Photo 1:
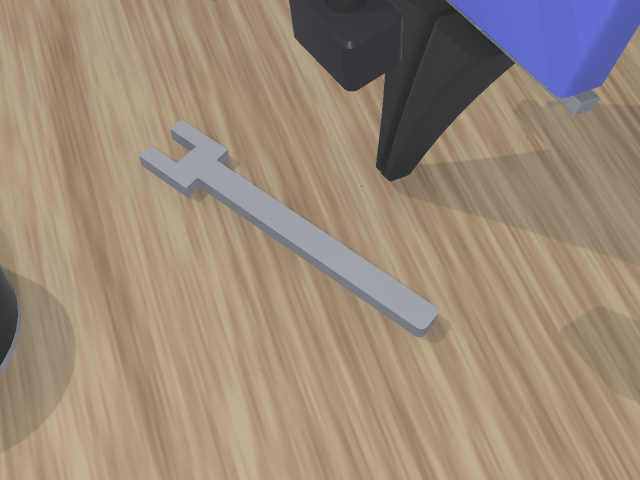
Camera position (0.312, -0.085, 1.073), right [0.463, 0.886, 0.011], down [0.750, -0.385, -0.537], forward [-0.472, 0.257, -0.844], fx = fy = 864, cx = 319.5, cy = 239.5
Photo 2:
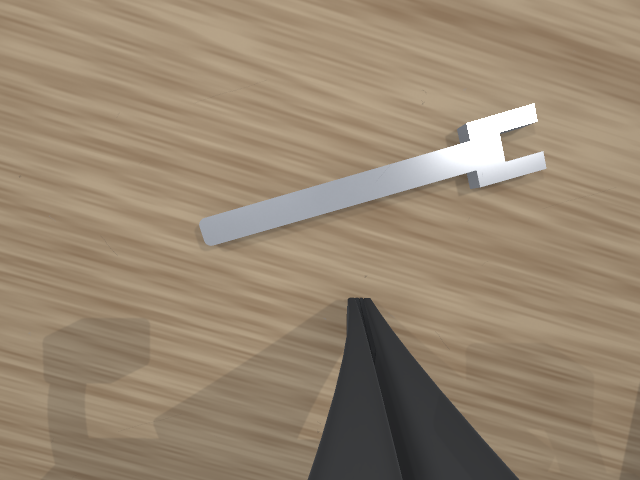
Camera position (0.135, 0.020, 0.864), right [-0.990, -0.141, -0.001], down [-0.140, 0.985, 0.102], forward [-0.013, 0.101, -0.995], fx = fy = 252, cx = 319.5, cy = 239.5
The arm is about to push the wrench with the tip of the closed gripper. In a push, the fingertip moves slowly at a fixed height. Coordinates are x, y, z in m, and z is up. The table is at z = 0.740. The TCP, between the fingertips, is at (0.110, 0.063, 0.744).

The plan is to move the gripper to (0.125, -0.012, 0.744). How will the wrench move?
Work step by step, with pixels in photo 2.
The push goes from (358, 307) to (351, 147).
In photo 2, it goes mostly up.
The center of mass is at (381, 182).
The push's line passes left of the center of mass.
Pushing up, left of the center of mass, turns it clockwise.
Answer: It slides, and turns clockwise by about 25° (seen from above).
